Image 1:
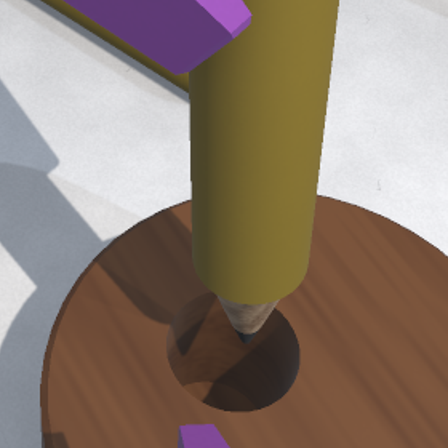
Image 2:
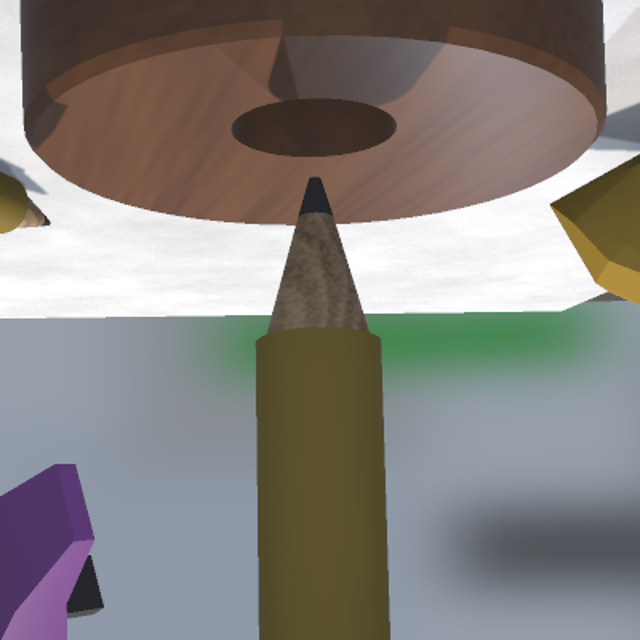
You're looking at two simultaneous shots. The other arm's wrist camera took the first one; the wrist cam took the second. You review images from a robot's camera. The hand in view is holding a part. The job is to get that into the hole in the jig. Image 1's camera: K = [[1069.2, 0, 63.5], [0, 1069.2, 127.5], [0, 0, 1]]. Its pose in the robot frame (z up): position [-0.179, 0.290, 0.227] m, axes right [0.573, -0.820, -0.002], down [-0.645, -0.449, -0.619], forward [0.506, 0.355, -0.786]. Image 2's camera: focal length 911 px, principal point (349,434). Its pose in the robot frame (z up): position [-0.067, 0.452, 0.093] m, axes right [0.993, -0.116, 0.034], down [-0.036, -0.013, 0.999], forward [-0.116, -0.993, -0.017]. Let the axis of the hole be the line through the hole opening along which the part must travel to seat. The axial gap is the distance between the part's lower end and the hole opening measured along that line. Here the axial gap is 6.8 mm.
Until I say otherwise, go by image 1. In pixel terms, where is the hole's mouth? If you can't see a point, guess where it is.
(233,348)
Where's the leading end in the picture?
(245,339)
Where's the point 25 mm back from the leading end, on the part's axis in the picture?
(249,258)
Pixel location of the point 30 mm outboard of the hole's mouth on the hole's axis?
(255,265)
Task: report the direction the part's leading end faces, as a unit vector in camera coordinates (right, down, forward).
[0.10, 0.67, 0.73]
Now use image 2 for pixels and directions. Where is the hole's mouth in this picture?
(314,130)
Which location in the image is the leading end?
(314,179)
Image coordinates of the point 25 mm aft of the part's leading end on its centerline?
(318,338)
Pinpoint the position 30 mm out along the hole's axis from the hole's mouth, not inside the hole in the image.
(320,328)
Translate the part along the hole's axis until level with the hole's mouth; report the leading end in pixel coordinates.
(313,135)
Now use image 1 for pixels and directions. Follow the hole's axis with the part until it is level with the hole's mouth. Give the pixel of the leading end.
(241,356)
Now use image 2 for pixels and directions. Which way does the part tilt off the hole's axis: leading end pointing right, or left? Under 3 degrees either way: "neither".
neither
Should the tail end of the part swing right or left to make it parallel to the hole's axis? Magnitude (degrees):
0.7 degrees right
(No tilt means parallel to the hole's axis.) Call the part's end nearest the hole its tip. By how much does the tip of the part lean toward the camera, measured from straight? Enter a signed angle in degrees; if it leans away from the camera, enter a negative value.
-7.0°
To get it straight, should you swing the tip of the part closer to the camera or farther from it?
closer
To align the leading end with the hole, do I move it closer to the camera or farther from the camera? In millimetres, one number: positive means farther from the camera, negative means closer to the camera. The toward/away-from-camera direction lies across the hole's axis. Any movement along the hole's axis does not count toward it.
-2.0
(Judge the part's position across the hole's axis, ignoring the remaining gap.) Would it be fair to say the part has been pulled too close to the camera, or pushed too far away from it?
pushed
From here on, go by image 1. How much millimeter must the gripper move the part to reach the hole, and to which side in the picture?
1.8 mm to the left
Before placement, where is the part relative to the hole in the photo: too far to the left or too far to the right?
It's too far to the right.
